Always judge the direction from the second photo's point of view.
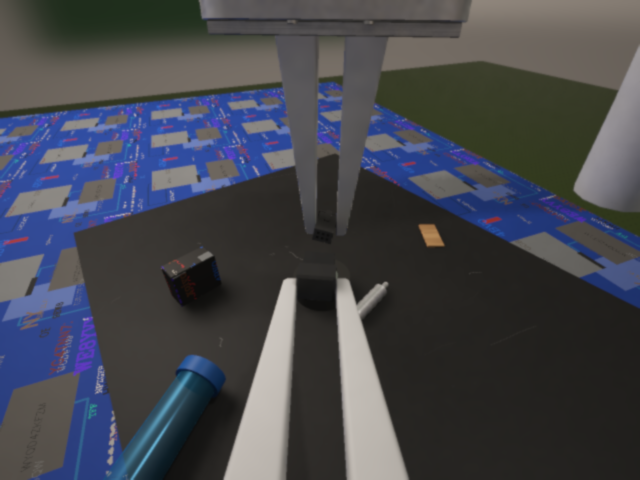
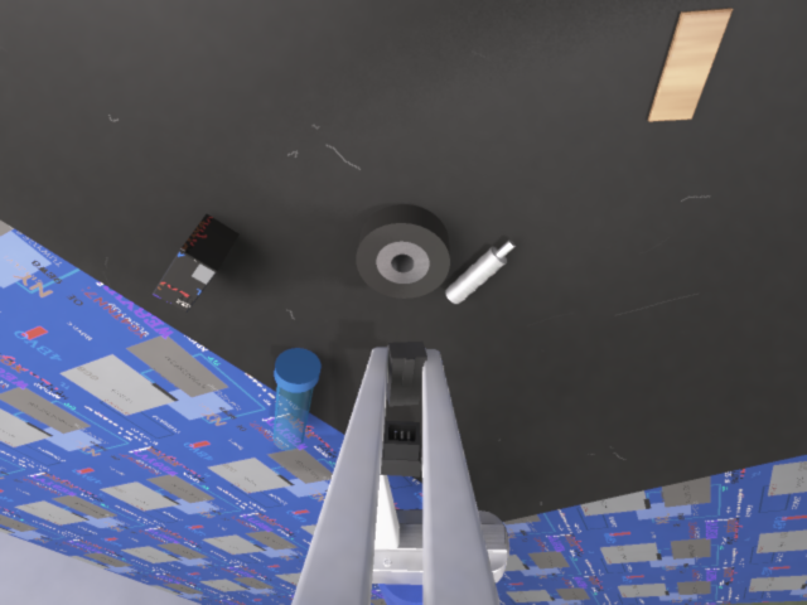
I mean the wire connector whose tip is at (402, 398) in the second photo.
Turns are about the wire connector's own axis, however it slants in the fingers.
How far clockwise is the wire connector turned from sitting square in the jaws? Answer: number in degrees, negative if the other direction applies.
-11.0

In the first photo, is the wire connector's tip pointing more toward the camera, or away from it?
Toward
